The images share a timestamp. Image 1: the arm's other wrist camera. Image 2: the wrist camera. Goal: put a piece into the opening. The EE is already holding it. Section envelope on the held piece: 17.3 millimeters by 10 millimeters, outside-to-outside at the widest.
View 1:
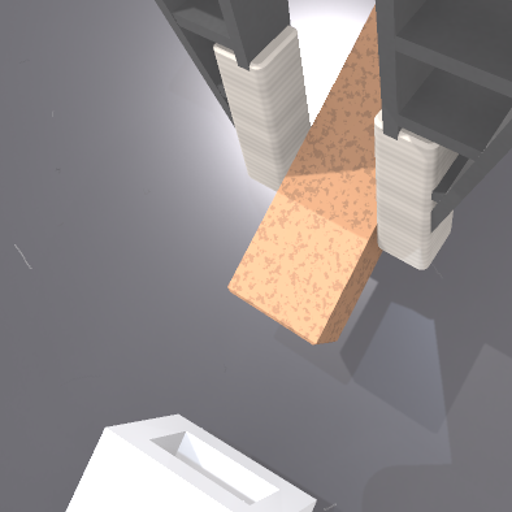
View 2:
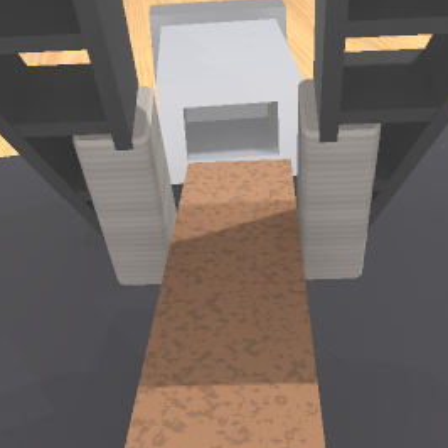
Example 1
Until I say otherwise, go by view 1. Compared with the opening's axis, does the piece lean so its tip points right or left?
left
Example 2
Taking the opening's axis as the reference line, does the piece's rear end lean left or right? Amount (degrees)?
3.6° right
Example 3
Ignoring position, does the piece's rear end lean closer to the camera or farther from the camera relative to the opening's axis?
closer
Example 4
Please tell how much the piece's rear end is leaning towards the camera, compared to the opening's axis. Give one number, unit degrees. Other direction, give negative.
4.6
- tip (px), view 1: x=281, y=317
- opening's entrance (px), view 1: x=215, y=465
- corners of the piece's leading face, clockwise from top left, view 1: x=229, y=291, x=254, y=292, x=332, y=342, x=312, y=344
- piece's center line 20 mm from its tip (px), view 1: x=338, y=206
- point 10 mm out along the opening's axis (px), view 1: x=242, y=402
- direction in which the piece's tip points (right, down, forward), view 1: [-0.46, 0.88, -0.08]
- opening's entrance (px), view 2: x=232, y=131
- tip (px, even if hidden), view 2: x=240, y=187
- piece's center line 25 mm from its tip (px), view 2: x=237, y=256
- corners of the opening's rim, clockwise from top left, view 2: x=183, y=107, x=277, y=101, x=279, y=154, x=187, y=161
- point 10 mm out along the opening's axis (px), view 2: x=235, y=151
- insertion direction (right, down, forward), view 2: [-0.06, -0.41, 0.91]
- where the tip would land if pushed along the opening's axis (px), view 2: x=232, y=134
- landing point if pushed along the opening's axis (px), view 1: x=217, y=464
